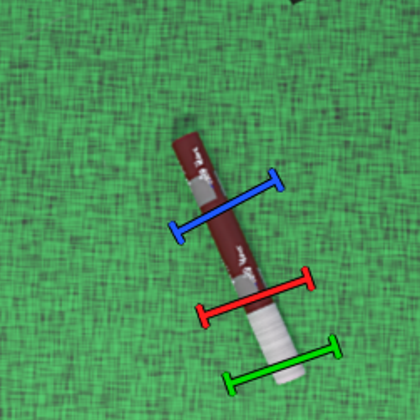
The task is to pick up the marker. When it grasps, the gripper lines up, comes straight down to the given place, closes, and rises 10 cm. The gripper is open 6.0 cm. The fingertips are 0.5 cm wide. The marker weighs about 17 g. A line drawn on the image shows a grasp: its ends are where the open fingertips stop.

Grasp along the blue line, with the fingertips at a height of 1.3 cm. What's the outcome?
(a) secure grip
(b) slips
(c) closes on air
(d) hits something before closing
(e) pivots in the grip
b
